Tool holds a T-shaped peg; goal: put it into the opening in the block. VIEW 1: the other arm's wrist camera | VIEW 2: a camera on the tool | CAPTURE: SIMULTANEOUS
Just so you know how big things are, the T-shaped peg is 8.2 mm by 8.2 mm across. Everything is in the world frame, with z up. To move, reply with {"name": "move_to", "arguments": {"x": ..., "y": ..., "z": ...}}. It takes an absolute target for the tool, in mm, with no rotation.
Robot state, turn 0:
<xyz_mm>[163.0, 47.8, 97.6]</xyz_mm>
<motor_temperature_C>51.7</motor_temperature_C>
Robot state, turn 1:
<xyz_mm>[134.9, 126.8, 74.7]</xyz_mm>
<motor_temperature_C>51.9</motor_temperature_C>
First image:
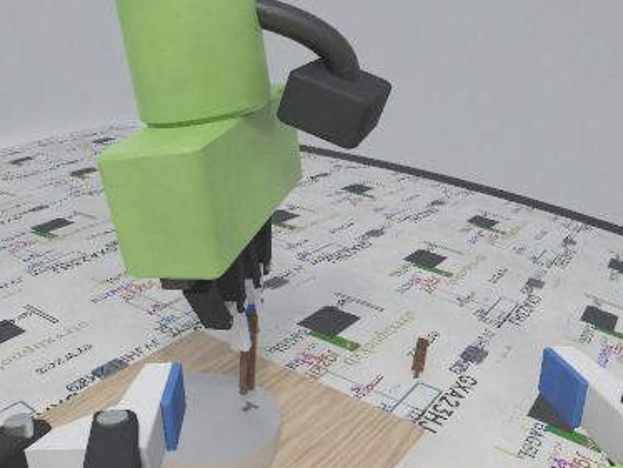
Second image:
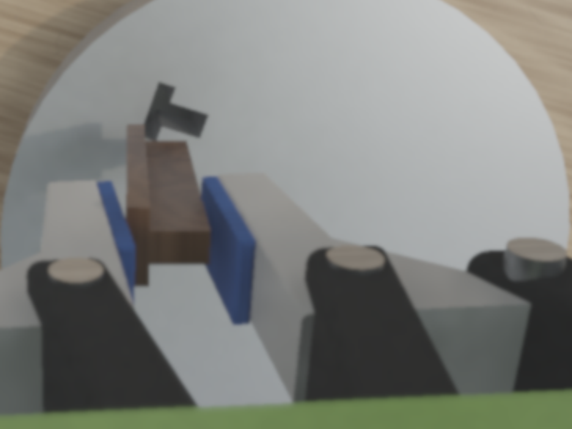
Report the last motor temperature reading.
51.9 C
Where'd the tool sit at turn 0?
[163.0, 47.8, 97.6]
